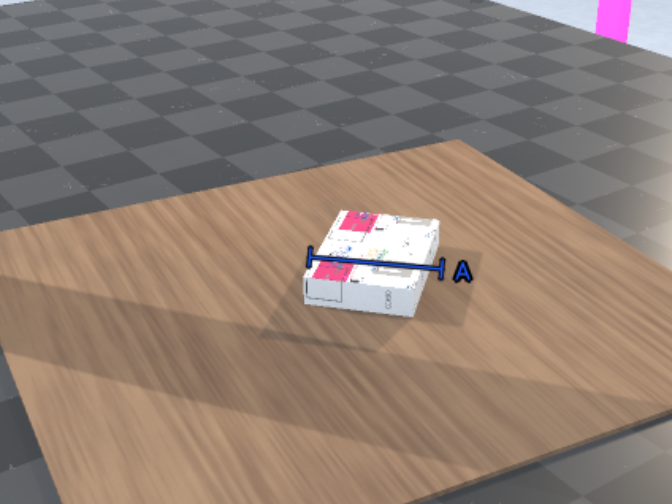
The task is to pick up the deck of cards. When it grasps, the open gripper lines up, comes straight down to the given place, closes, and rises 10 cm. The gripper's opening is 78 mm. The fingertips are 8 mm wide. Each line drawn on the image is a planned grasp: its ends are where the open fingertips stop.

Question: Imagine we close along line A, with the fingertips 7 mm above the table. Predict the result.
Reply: It's held firmly, and lifts cleanly.
